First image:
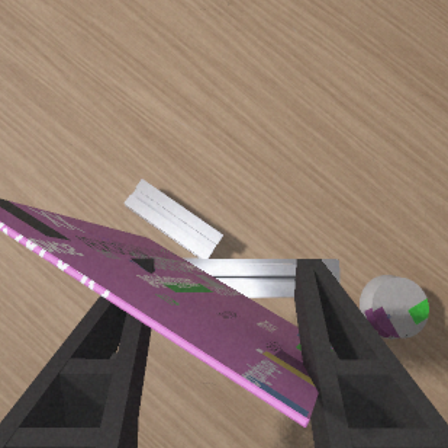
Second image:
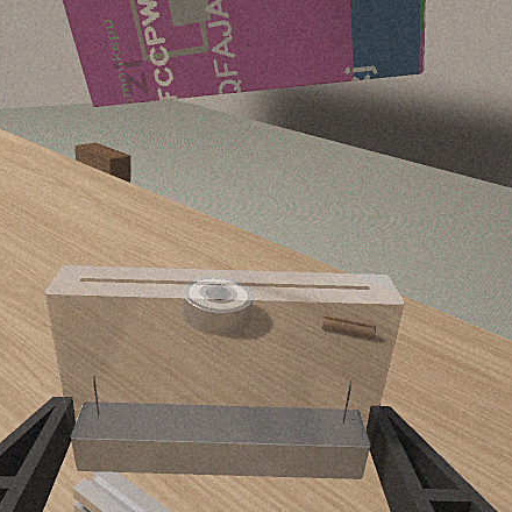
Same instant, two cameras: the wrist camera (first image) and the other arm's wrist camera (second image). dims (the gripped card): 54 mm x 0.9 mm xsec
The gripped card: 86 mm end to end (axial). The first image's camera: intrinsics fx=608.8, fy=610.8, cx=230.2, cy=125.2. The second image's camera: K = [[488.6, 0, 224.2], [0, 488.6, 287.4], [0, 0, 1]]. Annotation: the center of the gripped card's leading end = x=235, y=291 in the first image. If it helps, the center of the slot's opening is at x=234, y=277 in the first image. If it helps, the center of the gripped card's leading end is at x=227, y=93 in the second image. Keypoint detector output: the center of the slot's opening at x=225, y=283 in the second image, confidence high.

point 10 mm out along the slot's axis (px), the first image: x=235, y=276
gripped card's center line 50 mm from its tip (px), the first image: x=182, y=291
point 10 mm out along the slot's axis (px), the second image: x=226, y=234
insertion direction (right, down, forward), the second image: [-0.03, 0.87, 0.49]
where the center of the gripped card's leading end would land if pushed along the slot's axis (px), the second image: x=222, y=295
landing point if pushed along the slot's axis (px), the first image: x=233, y=292

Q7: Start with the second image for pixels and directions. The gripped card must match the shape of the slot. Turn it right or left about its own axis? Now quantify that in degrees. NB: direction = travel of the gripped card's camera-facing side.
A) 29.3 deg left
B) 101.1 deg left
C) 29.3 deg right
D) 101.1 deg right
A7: C

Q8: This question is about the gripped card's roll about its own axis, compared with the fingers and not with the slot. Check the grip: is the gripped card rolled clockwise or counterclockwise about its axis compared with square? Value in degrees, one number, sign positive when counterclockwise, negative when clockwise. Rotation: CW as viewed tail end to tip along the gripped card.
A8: -29.3

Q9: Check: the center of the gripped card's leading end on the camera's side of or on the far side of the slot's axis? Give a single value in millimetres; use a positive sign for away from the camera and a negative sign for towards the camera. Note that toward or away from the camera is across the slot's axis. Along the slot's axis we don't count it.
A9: -4.3

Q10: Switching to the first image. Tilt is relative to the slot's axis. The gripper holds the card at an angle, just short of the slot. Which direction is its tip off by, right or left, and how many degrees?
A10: Right, 11.4 degrees

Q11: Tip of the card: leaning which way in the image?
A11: Right
